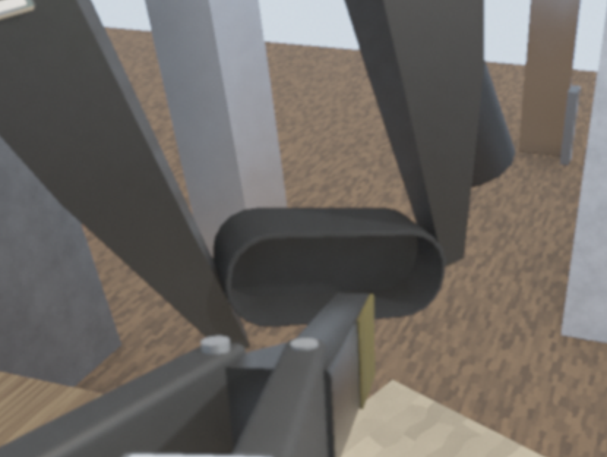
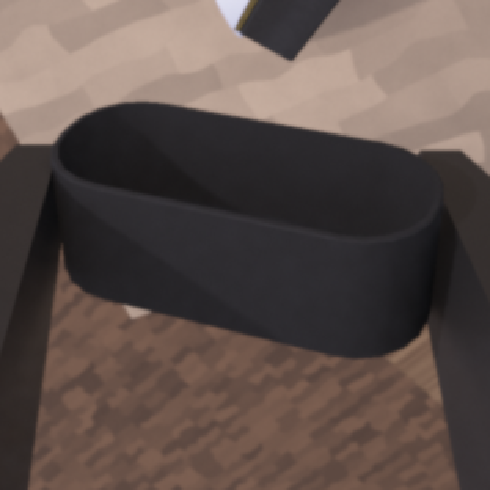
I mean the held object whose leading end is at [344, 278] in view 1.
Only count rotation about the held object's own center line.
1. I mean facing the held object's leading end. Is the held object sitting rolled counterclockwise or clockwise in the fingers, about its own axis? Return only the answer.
Clockwise

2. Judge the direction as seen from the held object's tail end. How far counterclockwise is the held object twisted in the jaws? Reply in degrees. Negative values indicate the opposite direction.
+22
